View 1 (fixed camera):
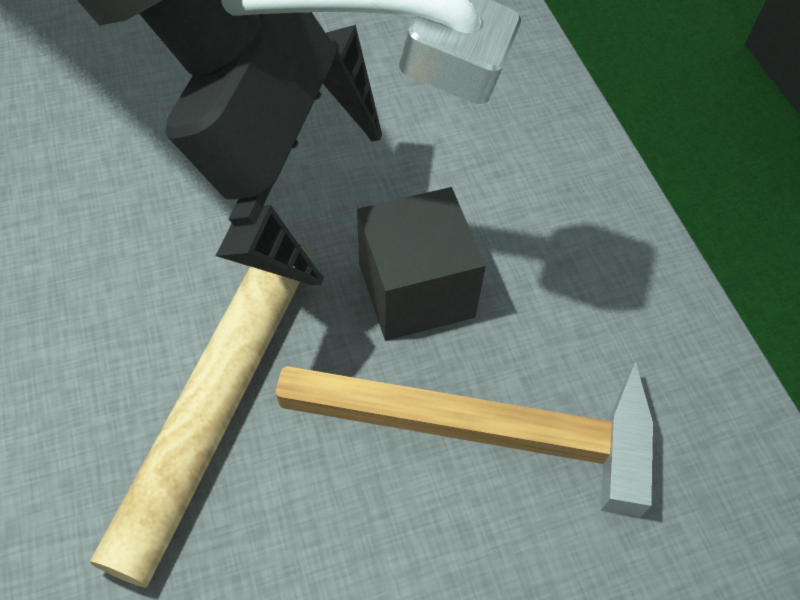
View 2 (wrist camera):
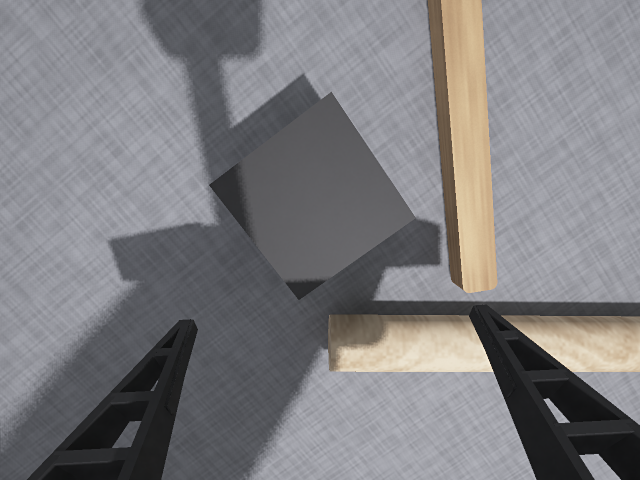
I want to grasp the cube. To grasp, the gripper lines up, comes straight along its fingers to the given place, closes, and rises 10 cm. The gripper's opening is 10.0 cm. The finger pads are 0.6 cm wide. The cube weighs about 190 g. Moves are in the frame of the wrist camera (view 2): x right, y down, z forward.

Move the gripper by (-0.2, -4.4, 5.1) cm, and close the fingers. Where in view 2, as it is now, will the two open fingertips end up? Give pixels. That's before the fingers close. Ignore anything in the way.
(229, 214) and (422, 205)

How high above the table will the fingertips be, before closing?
2.2 cm

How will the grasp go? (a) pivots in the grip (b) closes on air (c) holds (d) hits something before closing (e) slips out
c
